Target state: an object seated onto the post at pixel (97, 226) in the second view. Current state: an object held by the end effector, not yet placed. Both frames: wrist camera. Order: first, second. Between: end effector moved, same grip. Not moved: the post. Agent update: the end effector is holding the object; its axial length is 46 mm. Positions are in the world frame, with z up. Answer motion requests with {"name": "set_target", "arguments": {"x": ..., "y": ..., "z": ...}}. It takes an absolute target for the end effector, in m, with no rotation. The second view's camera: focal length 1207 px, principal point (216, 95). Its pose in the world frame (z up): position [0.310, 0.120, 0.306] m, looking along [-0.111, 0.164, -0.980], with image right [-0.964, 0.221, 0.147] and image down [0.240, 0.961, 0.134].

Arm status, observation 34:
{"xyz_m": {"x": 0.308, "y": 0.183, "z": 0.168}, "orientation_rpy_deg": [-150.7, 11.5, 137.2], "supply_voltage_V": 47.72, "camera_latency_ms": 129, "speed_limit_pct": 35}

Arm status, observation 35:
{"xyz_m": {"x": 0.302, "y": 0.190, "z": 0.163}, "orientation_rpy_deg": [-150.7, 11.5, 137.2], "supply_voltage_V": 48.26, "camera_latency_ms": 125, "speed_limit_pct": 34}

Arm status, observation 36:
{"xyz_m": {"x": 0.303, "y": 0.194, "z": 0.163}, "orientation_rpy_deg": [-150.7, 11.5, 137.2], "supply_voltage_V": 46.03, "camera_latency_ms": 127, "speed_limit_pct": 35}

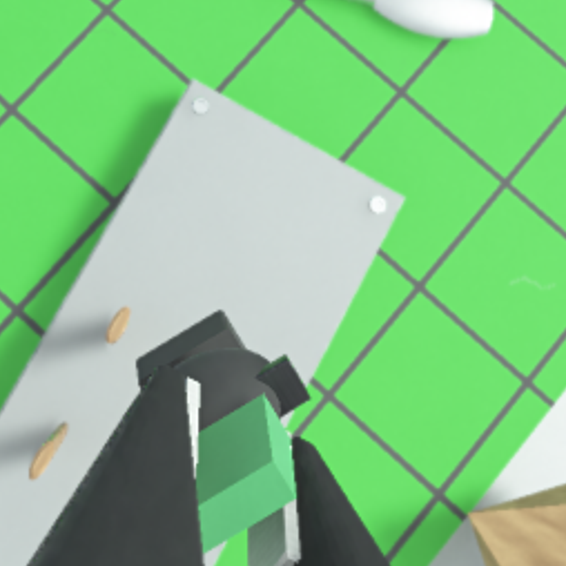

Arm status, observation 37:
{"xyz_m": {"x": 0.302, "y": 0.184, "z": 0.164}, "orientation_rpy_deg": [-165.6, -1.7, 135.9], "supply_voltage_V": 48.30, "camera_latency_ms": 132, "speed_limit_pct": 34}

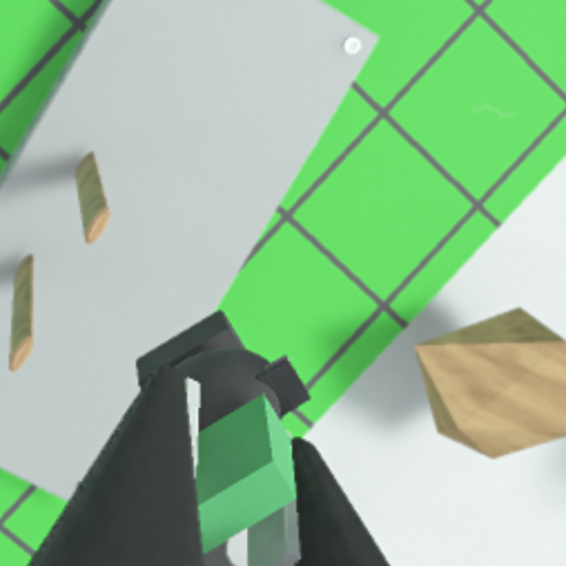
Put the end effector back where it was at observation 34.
{"name": "set_target", "arguments": {"x": 0.308, "y": 0.183, "z": 0.168}}
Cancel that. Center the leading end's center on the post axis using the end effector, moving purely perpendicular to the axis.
{"name": "set_target", "arguments": {"x": 0.312, "y": 0.175, "z": 0.164}}
